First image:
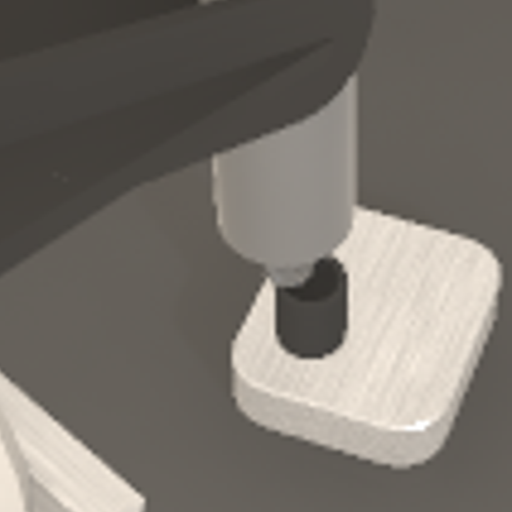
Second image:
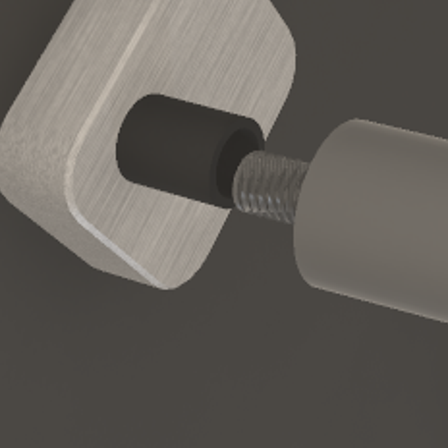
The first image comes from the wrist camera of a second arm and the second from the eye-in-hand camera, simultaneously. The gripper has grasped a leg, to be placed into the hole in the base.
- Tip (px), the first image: (287, 269)
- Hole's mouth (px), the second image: (237, 163)

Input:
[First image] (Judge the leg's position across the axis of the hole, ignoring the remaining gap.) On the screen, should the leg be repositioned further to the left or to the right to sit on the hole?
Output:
It should be repositioned further to the right.

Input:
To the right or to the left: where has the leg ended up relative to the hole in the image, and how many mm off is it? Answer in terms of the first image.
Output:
To the left, 3.7 mm
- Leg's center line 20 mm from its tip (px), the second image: (394, 217)
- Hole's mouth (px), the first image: (310, 279)
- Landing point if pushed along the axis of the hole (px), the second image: (219, 172)
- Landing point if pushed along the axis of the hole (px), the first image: (288, 286)
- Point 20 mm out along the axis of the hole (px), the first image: (310, 195)
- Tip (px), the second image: (249, 180)
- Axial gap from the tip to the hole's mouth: 4.4 mm
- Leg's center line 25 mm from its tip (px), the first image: (283, 157)
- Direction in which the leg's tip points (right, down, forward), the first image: [0.02, 0.52, 0.86]

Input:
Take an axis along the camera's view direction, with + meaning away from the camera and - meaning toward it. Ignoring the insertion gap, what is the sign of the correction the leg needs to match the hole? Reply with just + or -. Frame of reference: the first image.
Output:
+

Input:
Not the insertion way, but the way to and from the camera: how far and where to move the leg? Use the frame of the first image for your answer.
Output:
1.5 mm farther from the camera
